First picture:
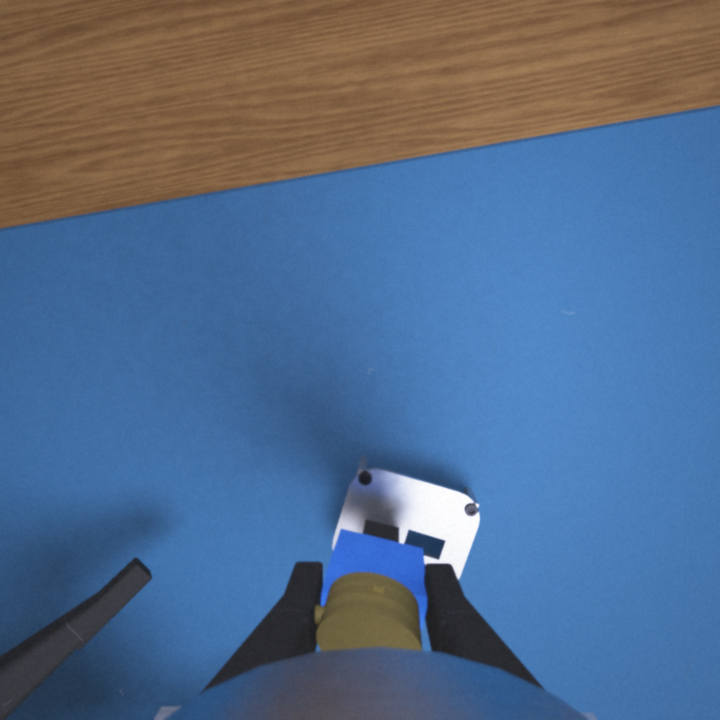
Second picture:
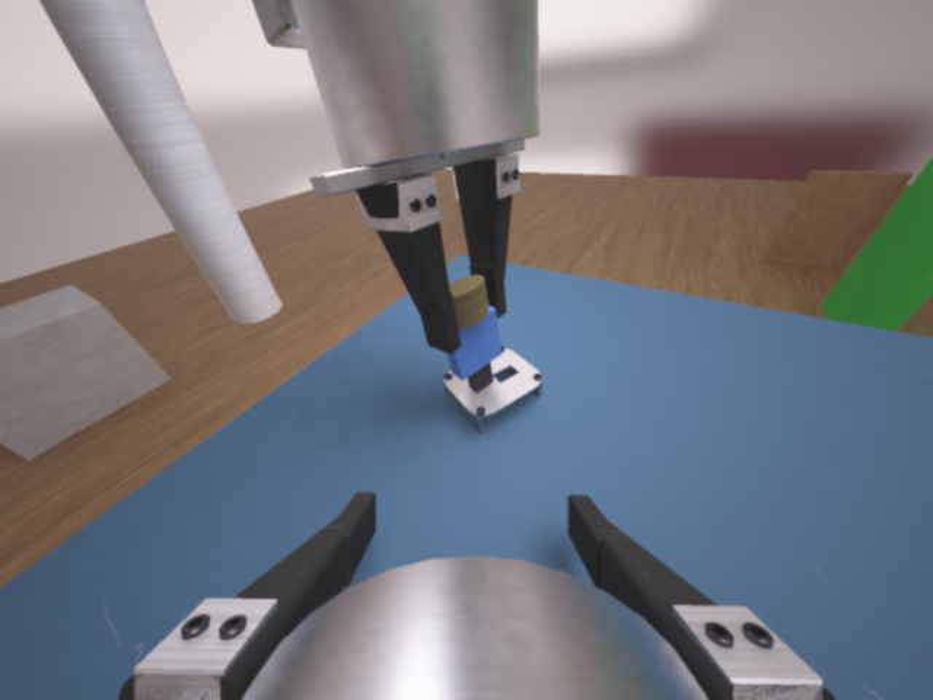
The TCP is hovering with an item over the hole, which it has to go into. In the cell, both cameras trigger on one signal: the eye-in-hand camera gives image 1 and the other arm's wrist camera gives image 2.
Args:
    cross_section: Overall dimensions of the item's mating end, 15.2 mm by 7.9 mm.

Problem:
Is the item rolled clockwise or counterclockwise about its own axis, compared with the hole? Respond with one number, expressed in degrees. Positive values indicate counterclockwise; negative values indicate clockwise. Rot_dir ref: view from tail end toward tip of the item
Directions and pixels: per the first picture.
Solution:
5

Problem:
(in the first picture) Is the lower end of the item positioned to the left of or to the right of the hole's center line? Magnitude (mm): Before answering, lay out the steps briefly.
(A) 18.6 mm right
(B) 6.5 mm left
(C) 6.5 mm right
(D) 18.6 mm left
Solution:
Tip at (380, 531), hole at (424, 544)
Gap along the axis ≈ 0.9 mm
Pushed straight in, it lands at (380, 530)
Its miss has a component of 42.2 px left
Scale that way ≈ 2.27 px/mm
Offset = 42.2 / 2.27 = 18.6 mm
=> D

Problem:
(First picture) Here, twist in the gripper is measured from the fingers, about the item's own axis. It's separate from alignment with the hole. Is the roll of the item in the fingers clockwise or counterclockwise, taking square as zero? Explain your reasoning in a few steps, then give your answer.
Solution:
Across its tip, its midline runs from (364, 527) to (396, 535)
Square in the fingers, that would run from (364, 530) to (397, 532)
So it's rolled about 12° clockwise
=> Clockwise

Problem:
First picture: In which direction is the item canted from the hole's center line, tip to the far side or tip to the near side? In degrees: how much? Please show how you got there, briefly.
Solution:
Tip at (380, 531)
50 mm back along its center line: (374, 595)
If it were straight, that would be at (378, 612)
The difference has a component of 16.2 px to the near side
At about 2.84 px/mm, that's 16.2 / 2.84 = 5.7 mm
Its tail end leans asin(5.7 / 50) = 7° that way, so its tip points to the far side
=> Far side, 7°

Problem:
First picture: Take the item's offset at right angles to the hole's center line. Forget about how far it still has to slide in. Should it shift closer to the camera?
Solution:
No

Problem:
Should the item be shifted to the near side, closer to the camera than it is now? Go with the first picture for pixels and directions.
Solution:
No
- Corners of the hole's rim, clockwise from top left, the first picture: (408, 529), (446, 540), (439, 560), (401, 549)
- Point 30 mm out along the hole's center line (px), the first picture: (431, 589)
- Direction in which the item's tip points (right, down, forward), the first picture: [0.08, -0.03, 1.00]
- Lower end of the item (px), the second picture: (481, 385)
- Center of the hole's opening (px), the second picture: (505, 373)
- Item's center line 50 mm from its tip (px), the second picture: (469, 322)
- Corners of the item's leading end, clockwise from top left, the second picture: (470, 388), (486, 377), (493, 382), (477, 393)
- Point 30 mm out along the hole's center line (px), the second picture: (505, 339)
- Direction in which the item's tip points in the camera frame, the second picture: [0.18, 0.79, 0.59]
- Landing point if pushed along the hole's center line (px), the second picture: (482, 386)

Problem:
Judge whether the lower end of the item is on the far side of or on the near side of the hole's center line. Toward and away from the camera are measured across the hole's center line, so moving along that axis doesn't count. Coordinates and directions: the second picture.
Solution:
Near side

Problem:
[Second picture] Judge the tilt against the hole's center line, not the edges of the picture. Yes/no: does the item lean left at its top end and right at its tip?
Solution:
yes

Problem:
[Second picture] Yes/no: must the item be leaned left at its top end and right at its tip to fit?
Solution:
no
